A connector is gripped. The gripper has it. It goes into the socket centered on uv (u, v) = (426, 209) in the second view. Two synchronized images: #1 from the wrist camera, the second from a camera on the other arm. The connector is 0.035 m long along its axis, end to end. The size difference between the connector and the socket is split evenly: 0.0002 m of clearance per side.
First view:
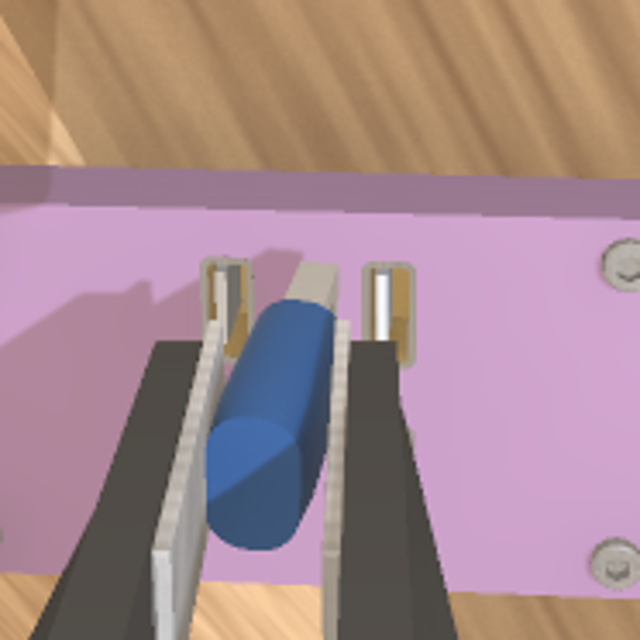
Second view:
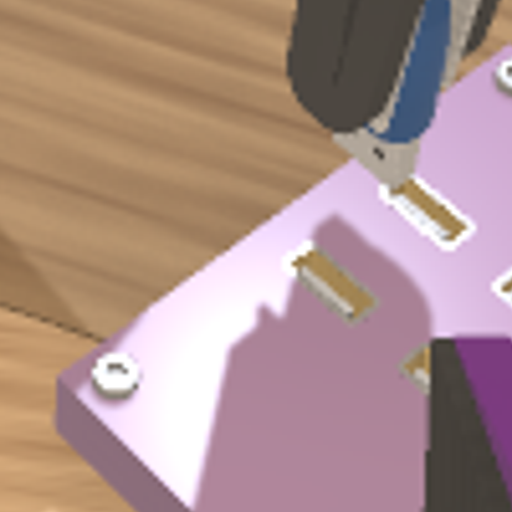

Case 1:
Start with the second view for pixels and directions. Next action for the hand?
Swing the connector's tail end 2 degrees to the right and 3 degrees away from the viewer, pivoting on its leading end. Roll it 2 degrees anticlockwise, as seen from its tail end. Shift the connector 9.2 mm to the right and 3.1 mm away from the viewer. Then push it straight in.

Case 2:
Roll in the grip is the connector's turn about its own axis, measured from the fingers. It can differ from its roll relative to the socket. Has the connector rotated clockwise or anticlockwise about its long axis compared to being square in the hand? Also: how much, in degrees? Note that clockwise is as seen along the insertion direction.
2 degrees clockwise
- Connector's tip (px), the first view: (318, 310)
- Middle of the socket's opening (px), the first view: (388, 315)
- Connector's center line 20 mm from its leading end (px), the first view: (284, 400)
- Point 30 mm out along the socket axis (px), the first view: (372, 450)
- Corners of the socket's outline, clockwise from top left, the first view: (369, 268), (408, 269), (408, 362), (369, 361)
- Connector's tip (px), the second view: (372, 157)
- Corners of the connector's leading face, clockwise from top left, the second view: (331, 138), (354, 122), (414, 175), (391, 193)
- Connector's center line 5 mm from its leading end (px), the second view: (376, 135)
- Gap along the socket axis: 11.9 mm
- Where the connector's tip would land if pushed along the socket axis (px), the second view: (360, 209)
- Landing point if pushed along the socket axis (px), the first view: (328, 266)

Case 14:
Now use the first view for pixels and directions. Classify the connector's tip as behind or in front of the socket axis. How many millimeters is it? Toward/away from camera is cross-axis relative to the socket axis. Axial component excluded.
5.0 mm in front
